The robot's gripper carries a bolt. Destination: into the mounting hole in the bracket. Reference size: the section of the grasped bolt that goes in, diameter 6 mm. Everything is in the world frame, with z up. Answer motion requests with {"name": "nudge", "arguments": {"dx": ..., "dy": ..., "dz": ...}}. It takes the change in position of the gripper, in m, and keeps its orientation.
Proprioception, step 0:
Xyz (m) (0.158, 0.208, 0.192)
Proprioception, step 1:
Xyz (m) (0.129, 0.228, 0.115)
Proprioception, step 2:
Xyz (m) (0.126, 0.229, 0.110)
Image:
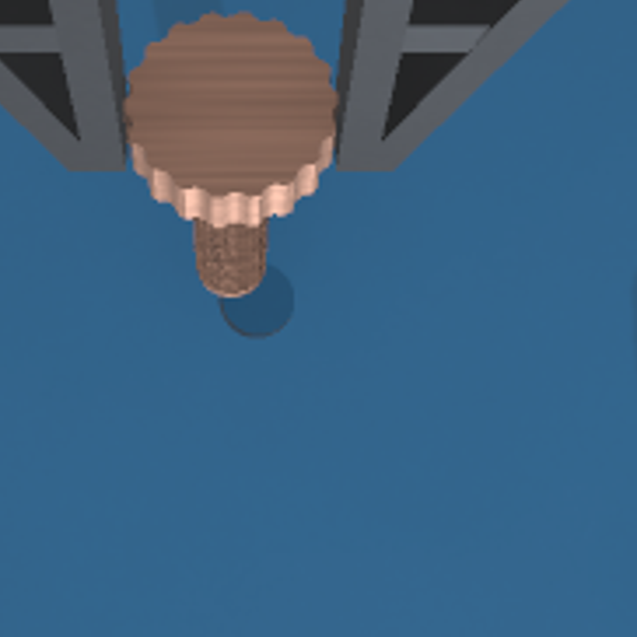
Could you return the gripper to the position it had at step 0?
{"name": "nudge", "arguments": {"dx": 0.032, "dy": -0.021, "dz": 0.082}}
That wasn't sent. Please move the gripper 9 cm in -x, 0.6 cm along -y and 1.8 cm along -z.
{"name": "nudge", "arguments": {"dx": -0.090, "dy": -0.006, "dz": -0.018}}
